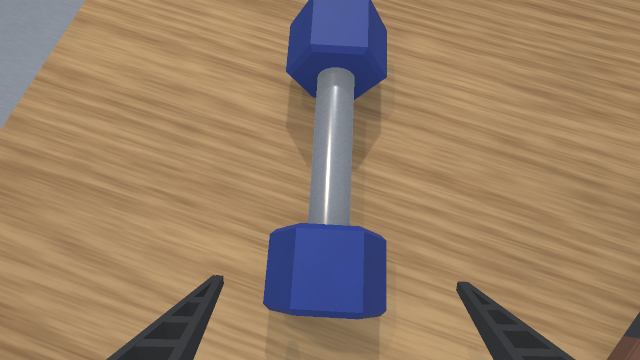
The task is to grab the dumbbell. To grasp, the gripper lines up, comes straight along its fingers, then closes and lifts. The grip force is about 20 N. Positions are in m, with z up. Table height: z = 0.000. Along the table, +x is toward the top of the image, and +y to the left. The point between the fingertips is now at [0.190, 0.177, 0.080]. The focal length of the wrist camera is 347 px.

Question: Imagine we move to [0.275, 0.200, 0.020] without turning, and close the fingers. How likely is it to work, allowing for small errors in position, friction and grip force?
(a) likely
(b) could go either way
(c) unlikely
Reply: b

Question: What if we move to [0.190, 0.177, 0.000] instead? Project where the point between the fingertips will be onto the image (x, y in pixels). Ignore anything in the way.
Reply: [331, 283]

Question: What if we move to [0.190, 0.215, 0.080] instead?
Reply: [245, 281]

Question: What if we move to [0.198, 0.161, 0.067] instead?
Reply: [372, 263]

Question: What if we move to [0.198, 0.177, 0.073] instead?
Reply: [338, 263]
